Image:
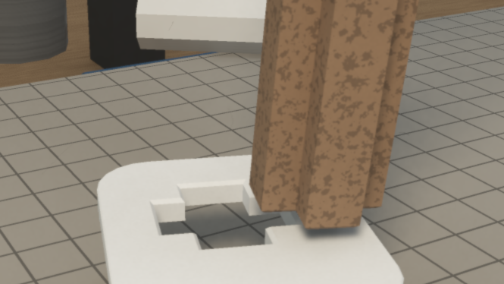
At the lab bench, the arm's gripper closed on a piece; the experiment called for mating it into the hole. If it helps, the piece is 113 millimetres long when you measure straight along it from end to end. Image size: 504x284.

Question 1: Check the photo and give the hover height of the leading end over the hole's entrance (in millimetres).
5.4 mm

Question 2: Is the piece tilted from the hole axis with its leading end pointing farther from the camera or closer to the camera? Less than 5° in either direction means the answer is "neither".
neither

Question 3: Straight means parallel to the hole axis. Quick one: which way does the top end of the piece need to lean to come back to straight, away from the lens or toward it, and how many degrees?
Away from the lens, 2°

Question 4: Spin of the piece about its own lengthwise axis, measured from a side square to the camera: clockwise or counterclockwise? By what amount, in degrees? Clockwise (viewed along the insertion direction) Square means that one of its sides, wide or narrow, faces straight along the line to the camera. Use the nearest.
Counterclockwise, 20°

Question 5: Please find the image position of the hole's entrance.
(224, 211)

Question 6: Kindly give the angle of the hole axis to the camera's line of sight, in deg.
62°

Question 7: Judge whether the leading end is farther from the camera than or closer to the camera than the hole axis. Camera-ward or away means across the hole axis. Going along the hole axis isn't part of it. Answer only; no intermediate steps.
Closer

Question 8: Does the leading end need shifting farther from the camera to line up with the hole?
Yes

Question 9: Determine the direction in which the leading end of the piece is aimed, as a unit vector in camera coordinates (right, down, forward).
[-0.05, 0.87, 0.48]

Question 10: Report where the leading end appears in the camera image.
(313, 198)

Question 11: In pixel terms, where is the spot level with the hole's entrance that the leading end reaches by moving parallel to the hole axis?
(312, 220)

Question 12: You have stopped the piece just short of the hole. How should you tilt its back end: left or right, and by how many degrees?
Left, 3°

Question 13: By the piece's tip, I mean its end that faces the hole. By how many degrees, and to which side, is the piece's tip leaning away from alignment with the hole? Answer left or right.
3 degrees, left
